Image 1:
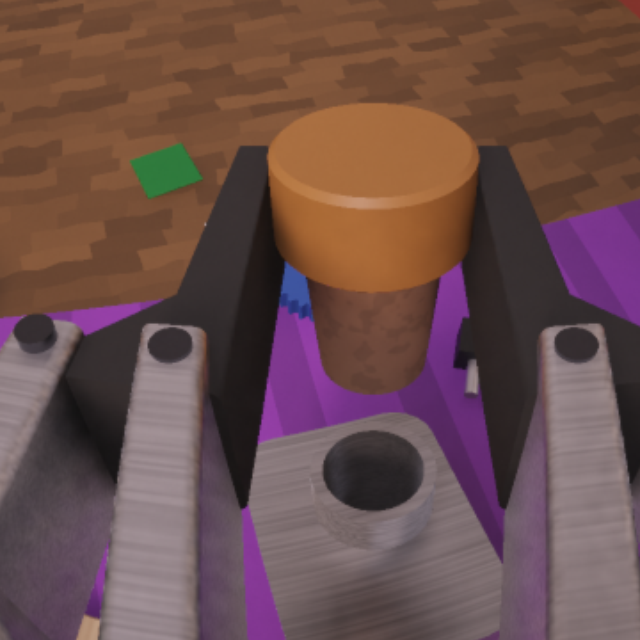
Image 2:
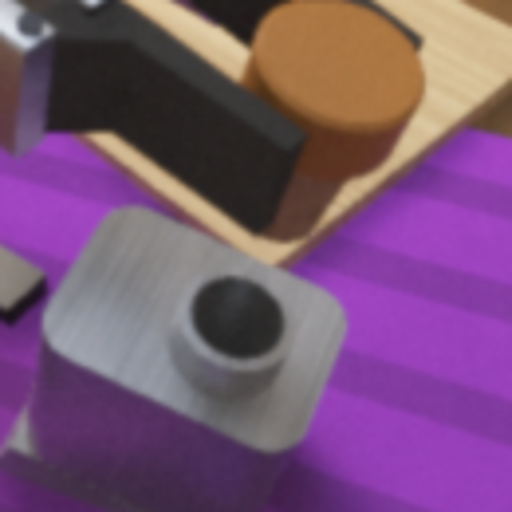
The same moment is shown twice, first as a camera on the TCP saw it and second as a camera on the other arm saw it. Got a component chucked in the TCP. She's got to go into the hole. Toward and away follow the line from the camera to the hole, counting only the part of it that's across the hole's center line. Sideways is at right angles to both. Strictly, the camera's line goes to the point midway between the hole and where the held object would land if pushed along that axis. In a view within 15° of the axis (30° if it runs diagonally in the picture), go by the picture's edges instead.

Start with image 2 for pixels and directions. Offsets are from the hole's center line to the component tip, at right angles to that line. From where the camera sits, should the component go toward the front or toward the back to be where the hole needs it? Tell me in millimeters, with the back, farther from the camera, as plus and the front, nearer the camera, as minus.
-0.6 mm

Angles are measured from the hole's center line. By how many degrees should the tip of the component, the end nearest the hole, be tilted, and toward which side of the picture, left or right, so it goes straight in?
2° to the right
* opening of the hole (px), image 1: (373, 469)
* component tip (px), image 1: (373, 356)
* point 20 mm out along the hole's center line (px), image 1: (373, 414)
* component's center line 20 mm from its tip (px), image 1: (373, 267)
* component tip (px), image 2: (275, 205)
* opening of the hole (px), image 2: (237, 316)
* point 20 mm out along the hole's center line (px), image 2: (258, 266)
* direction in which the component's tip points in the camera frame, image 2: [-0.19, 0.59, 0.78]
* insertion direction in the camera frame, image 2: [-0.17, 0.61, 0.77]
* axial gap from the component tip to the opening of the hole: 39.2 mm
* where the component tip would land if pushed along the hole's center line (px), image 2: (232, 311)
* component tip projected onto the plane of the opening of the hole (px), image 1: (373, 475)

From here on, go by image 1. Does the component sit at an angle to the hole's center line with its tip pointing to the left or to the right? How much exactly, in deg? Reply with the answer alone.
0°

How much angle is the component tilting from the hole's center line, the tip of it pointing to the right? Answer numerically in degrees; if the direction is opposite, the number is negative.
0
